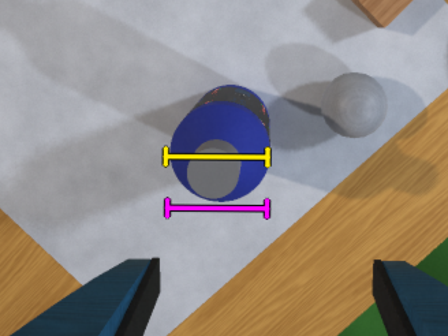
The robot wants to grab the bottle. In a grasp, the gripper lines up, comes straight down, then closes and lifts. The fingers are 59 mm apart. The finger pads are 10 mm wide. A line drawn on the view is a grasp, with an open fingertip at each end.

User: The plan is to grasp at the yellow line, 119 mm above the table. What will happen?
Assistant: It's held firmly, and lifts cleanly.
